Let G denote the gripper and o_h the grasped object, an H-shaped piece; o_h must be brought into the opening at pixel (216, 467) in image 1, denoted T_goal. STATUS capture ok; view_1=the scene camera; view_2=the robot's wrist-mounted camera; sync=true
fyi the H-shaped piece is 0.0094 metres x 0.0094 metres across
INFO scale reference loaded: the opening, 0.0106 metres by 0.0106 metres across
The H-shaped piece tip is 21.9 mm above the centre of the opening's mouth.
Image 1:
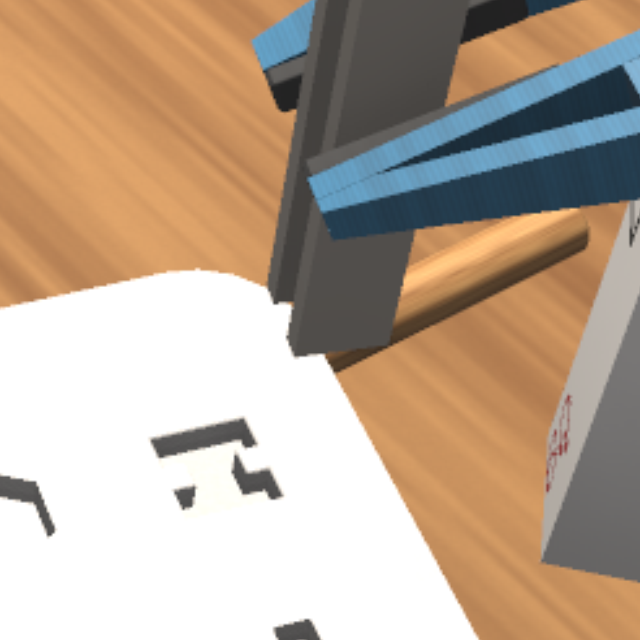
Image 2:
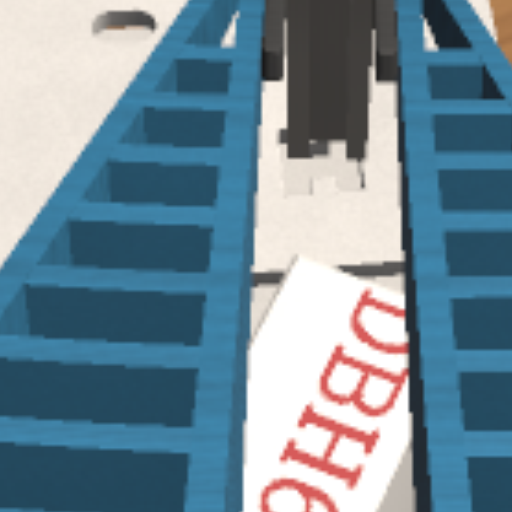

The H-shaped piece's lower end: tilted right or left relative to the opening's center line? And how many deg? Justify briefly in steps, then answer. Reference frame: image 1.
Lower end at (326, 314)
30 mm back along its center line: (371, 96)
If it were straight, that would be at (374, 97)
The difference has a component of 3.7 px left
At about 11.59 px/mm, that's 3.7 / 11.59 = 0.3 mm
Its rear end leans asin(0.3 / 30) = 1° that way, so its lower end points right
=> 1° right
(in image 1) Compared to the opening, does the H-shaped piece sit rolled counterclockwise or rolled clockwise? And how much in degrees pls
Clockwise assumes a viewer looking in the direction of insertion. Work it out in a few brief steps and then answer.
Across its lower end, its midline runs from (280, 321) to (373, 308)
Matched to the opening, that would run from (281, 325) to (371, 304)
So it's rolled about 6° clockwise
=> 6° clockwise
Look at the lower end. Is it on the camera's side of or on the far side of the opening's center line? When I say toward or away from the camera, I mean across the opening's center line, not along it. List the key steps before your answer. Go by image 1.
Image 1: lower end at (326, 314), opening at (216, 467)
Image 2: lower end at (327, 127), opening at (320, 159)
Let g be the gap along the axis, d the offset away from image 1's camera, and s the offset to the right in image 1
s ≈ 7.7 mm
In image 1 it looks 16.8 mm out along the axis: 0.61 g + 0.8 d - 0.02 s = 16.8
In image 2 it looks 4.0 mm out along the axis: 0.53 g - 0.36 d - 0.77 s = 4.0
Solving: g = 21.8 mm, d = 4.6 mm
=> far side
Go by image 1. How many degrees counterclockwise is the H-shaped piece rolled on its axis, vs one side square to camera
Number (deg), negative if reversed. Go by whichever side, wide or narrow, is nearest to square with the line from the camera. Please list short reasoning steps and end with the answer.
Across its lower end, its midline runs from (280, 321) to (373, 308)
Square to the camera, that would run from (278, 305) to (375, 324)
So it's rolled about 26° counterclockwise
=> 26
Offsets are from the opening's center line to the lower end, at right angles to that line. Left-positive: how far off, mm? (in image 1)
-7.7 mm
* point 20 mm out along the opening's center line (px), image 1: (238, 345)
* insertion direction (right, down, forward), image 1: [0.04, 0.68, 0.73]
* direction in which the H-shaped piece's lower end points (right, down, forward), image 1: [0.05, 0.69, 0.73]
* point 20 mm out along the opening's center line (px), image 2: (320, 76)
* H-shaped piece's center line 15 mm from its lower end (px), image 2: (328, 57)
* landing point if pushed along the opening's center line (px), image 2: (327, 215)
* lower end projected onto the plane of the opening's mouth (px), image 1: (297, 449)
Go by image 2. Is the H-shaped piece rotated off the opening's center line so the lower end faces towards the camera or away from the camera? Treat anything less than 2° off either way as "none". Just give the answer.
none
